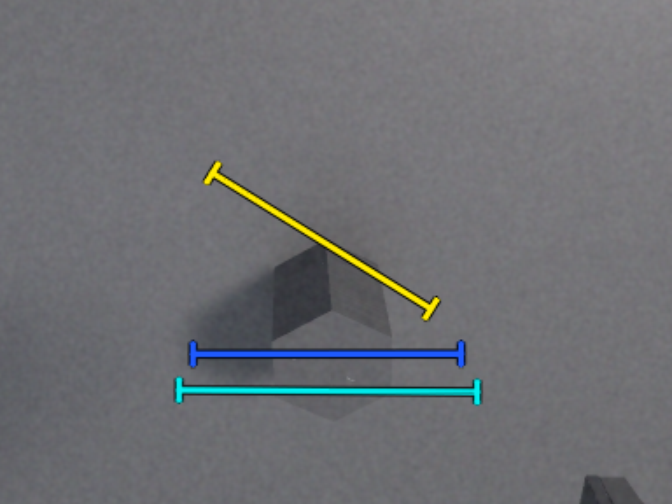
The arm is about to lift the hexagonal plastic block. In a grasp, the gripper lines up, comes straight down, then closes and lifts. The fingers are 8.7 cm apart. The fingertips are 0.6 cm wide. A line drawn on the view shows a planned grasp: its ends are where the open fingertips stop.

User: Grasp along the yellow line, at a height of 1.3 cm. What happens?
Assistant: A finger catches its edge, and pushes it aside.
